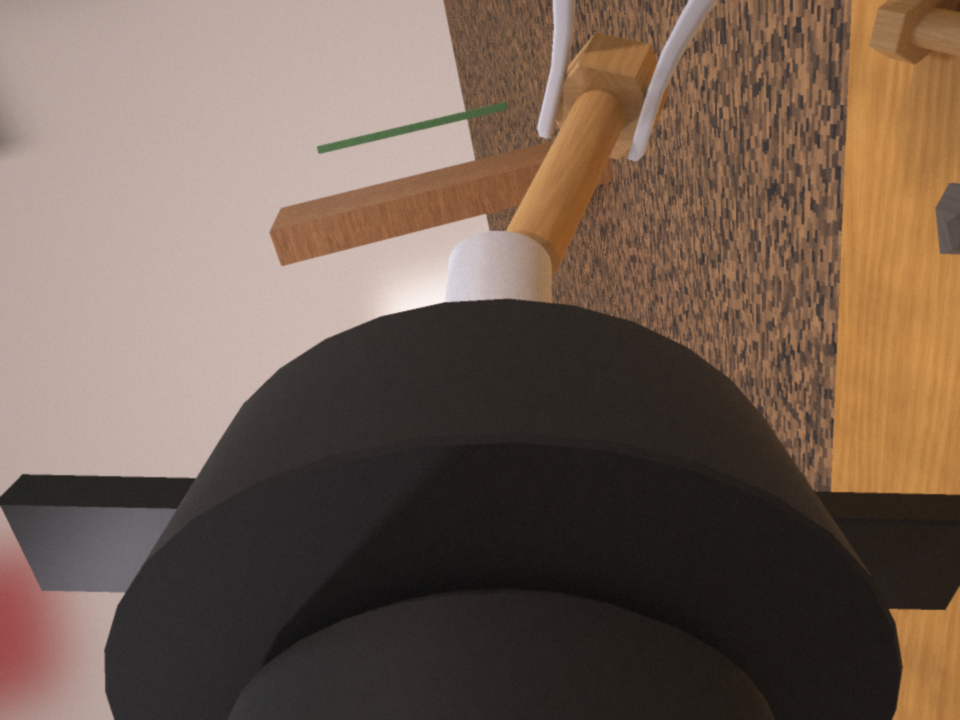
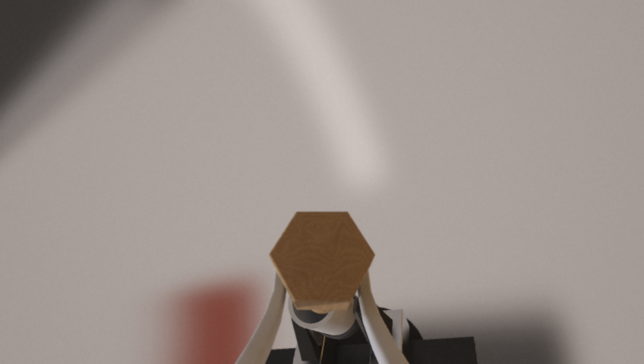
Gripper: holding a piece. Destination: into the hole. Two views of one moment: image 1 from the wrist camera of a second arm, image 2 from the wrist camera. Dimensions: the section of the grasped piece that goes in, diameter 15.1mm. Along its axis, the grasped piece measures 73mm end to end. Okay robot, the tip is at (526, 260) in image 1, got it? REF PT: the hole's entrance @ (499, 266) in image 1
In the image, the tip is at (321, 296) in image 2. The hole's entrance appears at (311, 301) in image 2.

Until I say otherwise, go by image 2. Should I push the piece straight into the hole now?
No. Tilt the piece's tail end 8° toward the bottom of the picture and 18° away from the viewer, pivoting on its tip. Move the piece 3.8 mm toward the bottom of the picture and 5.1 mm away from the viewer. Then push it straight in.
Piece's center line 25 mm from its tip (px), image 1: (561, 190)
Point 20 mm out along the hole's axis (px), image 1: (502, 204)
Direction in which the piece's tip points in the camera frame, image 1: [-0.39, 0.79, -0.48]
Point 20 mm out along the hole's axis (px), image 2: (294, 294)
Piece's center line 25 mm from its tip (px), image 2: (321, 286)
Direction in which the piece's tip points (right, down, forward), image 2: [0.00, 0.42, 0.91]
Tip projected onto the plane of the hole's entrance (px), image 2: (324, 298)
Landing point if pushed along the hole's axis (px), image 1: (526, 271)
